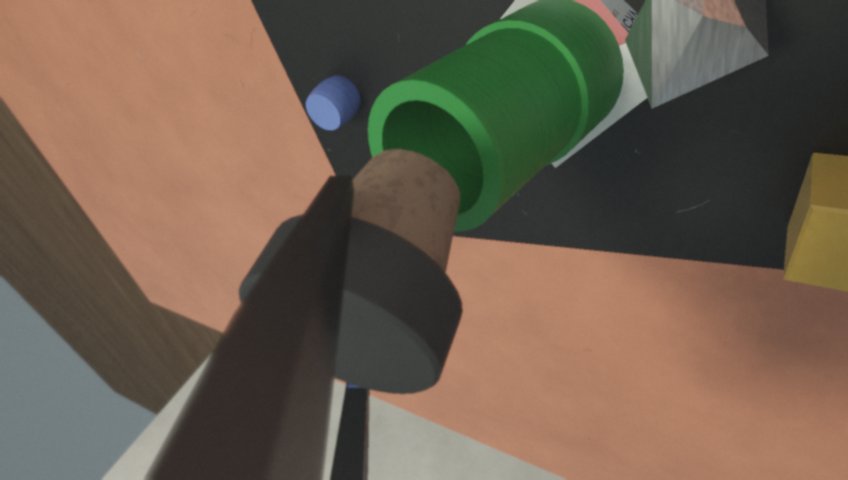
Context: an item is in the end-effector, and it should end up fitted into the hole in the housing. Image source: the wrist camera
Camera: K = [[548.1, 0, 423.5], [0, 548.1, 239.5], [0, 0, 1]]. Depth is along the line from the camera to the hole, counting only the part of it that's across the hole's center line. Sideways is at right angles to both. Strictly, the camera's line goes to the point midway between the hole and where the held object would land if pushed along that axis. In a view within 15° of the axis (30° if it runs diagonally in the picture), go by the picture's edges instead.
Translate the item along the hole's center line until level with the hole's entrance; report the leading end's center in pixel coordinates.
x=434, y=170
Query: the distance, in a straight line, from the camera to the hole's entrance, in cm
14.4 cm
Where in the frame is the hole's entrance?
x=429, y=160
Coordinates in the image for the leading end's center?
x=412, y=187
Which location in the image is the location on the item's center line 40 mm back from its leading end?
x=346, y=321
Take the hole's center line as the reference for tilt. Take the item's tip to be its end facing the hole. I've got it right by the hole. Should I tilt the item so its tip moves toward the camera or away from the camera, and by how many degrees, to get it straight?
Tip toward the camera, 2°
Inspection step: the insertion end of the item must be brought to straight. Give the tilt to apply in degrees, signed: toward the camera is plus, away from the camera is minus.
2°
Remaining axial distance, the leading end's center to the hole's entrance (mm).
9.4 mm
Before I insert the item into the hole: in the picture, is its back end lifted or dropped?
Dropped
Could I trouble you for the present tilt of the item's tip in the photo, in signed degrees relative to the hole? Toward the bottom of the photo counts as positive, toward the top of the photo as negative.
-21°
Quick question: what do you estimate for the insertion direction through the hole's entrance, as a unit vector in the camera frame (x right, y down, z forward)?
[0.60, -0.51, 0.61]
